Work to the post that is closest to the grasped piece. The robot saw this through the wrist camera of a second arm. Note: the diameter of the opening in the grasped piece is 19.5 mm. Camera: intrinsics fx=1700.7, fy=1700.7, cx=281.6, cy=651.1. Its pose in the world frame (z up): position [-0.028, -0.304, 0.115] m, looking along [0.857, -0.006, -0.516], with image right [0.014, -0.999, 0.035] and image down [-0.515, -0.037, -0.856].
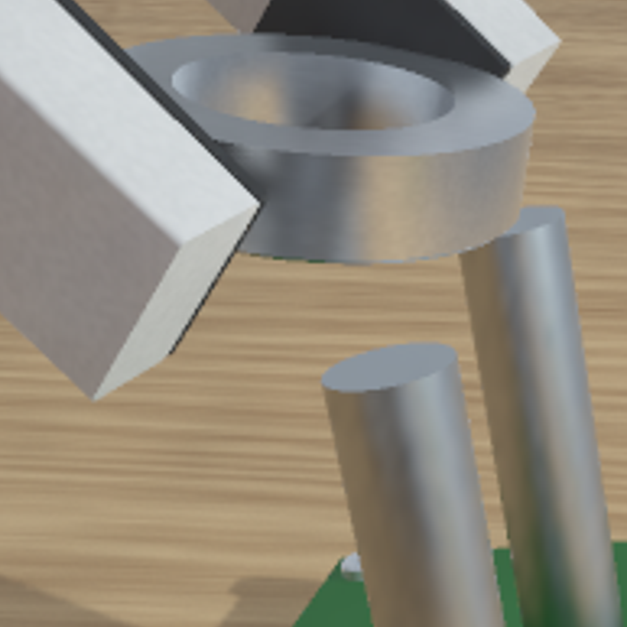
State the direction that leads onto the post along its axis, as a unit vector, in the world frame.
[-0.08, -0.25, -0.96]

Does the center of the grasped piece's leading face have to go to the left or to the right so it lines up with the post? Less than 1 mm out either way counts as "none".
Right

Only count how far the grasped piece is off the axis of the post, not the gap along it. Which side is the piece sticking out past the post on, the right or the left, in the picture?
left

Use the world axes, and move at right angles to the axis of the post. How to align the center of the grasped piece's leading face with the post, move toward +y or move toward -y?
-y

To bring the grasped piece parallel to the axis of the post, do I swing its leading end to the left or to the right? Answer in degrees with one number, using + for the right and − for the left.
16

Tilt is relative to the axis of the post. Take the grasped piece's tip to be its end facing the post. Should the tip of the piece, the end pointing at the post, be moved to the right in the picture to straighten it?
Yes

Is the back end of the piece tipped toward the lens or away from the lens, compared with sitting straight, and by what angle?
Toward the lens, 7°

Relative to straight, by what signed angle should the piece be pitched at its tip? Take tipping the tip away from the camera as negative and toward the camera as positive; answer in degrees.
+7°

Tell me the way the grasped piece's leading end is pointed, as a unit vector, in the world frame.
[0.03, 0.04, -1.00]

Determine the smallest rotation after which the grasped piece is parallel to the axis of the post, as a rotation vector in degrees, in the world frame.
[-17, 7, 0]

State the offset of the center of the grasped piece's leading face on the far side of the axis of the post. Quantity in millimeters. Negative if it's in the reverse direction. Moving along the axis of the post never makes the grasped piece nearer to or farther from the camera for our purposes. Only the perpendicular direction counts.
-2.9
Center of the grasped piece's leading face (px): (305, 189)
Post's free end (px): (388, 366)
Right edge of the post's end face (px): (456, 351)
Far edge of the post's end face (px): (383, 347)
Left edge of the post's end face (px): (320, 380)
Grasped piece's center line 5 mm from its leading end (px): (311, 117)
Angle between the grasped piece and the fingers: 60°
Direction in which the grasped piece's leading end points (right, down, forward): [-0.07, 0.84, 0.54]
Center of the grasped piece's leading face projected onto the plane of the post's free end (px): (346, 387)
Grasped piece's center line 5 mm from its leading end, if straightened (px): (290, 117)
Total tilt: 18°
